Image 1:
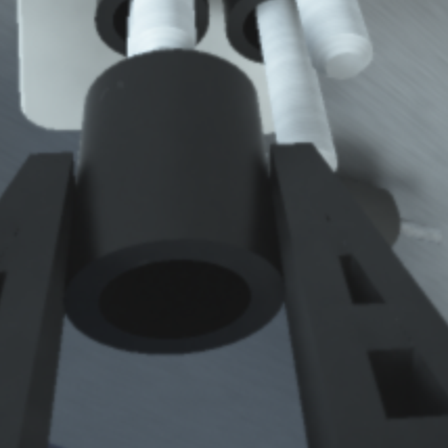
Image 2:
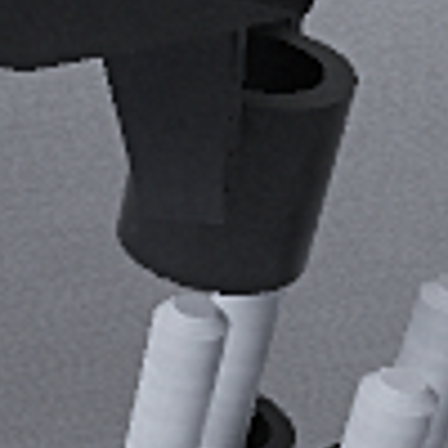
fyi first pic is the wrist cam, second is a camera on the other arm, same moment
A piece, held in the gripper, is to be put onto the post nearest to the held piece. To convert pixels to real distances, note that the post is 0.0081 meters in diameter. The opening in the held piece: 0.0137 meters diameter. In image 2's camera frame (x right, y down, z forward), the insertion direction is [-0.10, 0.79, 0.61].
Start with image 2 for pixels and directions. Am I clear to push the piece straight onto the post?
Yes. It's lined up and straight, so guide it straight on.
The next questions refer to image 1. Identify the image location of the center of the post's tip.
(164, 60)
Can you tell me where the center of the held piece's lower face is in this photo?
(171, 107)
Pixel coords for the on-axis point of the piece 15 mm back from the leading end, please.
(174, 239)
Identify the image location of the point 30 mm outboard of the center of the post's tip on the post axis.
(165, 334)
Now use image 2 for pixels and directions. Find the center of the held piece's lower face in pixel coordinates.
(210, 245)
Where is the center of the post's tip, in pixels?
(195, 305)
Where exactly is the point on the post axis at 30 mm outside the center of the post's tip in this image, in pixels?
(257, 38)
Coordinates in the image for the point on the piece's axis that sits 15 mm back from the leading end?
(242, 113)
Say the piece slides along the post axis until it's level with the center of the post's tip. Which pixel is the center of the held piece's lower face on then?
(197, 302)
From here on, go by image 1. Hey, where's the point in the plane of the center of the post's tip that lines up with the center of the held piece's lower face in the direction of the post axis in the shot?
(171, 59)
